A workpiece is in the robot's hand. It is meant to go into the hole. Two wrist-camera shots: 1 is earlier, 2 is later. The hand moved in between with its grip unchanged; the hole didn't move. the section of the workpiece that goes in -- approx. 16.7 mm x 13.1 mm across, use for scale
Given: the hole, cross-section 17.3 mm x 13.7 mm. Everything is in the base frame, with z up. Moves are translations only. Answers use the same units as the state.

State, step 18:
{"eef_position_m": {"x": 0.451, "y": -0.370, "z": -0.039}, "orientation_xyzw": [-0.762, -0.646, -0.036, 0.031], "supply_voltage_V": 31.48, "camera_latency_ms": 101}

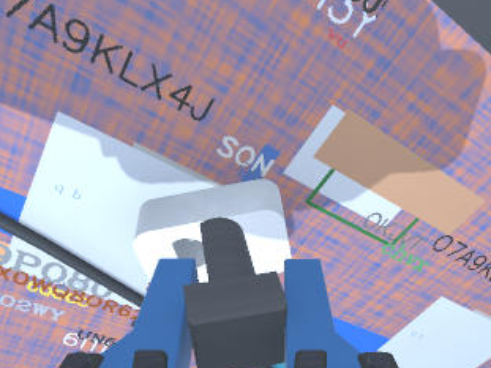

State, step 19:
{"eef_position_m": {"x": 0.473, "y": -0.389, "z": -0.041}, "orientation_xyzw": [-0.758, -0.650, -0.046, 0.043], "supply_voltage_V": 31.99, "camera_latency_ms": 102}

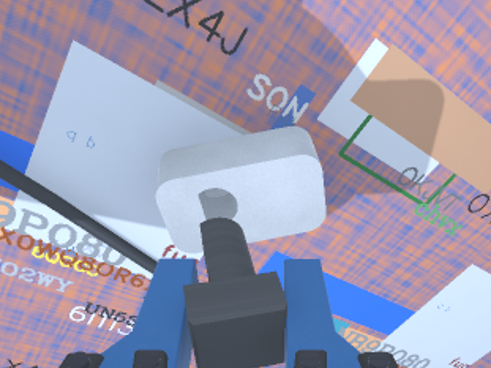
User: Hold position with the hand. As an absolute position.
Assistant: {"x": 0.473, "y": -0.389, "z": -0.041}
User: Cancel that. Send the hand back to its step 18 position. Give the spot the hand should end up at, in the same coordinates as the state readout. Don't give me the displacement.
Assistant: {"x": 0.451, "y": -0.370, "z": -0.039}
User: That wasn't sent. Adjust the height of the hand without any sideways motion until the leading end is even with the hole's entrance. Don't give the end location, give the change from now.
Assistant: {"x": 0.000, "y": 0.000, "z": -0.038}
